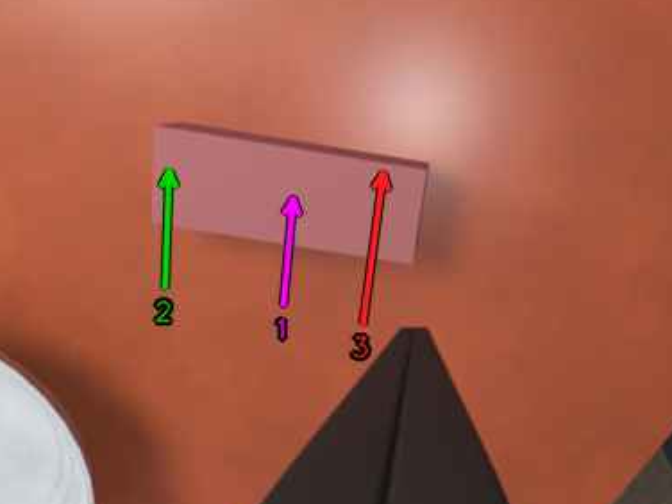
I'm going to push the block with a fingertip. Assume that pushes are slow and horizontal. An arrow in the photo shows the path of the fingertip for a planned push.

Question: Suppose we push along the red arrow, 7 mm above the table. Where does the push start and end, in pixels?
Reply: From (363, 323) to (383, 173)

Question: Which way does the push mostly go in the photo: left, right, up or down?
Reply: up

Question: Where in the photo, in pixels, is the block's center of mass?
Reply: (294, 191)

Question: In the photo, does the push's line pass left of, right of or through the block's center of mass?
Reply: Right of it

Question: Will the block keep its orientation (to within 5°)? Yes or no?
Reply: No
